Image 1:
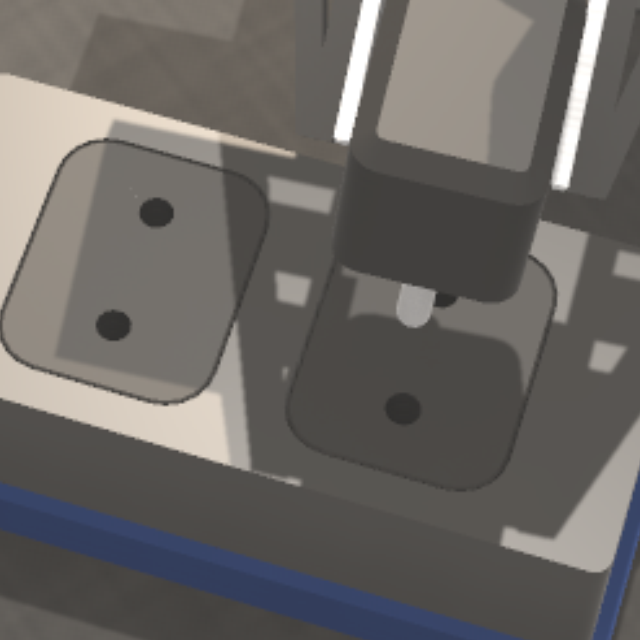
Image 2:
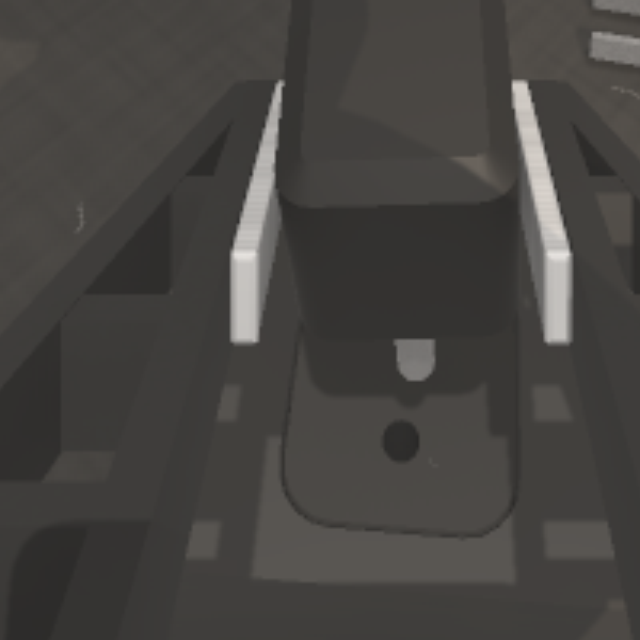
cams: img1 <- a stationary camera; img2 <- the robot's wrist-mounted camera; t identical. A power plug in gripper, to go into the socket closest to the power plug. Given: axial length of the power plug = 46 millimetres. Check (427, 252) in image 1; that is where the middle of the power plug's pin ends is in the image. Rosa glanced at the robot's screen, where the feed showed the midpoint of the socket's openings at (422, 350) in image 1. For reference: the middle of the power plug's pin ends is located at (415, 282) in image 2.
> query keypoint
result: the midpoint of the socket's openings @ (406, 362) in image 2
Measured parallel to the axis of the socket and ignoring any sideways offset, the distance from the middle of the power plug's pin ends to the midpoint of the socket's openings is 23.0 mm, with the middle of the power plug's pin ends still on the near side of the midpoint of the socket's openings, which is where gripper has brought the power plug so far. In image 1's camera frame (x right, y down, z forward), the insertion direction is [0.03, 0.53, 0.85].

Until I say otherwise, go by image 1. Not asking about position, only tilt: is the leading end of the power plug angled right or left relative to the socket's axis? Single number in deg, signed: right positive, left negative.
-3

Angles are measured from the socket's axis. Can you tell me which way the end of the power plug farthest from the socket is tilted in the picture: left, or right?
Right

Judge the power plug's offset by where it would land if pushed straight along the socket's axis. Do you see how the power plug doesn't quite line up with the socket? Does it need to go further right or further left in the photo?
It needs to go further right.

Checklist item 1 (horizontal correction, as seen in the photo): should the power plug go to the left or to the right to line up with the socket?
Right

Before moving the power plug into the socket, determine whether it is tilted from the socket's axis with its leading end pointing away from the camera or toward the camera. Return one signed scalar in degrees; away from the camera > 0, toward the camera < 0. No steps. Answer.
1

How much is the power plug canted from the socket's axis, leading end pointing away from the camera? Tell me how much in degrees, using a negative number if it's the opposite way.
1

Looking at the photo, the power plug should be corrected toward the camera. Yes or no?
Yes

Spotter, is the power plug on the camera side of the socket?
No

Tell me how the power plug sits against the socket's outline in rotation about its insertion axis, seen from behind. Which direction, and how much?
Counterclockwise, 4 degrees

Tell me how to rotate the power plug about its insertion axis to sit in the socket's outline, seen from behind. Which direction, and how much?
Clockwise, 4 degrees
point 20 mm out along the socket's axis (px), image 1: (432, 275)
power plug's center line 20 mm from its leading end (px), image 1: (446, 173)
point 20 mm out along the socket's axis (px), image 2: (406, 282)
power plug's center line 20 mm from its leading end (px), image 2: (407, 186)
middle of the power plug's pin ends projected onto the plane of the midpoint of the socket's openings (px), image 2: (414, 374)
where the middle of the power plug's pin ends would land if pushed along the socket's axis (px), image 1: (415, 338)

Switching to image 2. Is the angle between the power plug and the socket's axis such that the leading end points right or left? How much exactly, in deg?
right, 3°

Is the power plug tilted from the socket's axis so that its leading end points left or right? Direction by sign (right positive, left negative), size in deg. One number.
3
